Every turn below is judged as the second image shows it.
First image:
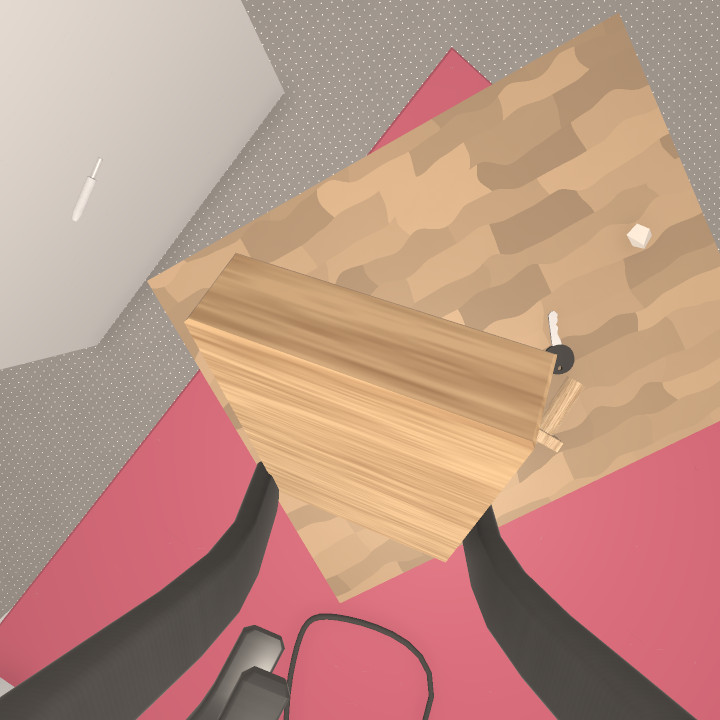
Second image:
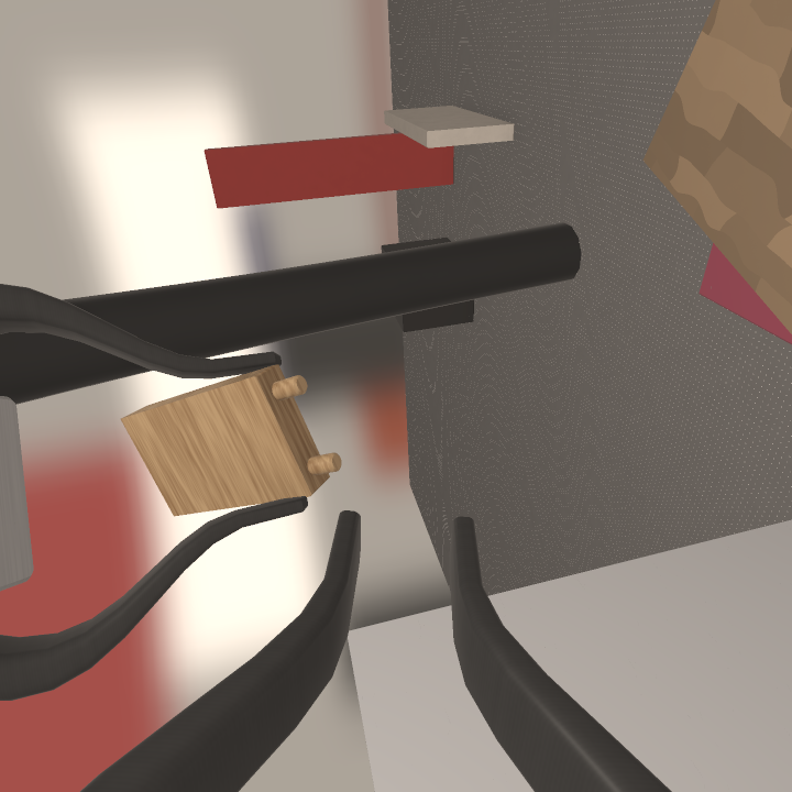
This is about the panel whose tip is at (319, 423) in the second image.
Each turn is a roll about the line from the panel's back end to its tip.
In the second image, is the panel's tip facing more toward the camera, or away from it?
toward

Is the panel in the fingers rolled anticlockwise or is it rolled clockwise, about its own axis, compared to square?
anticlockwise
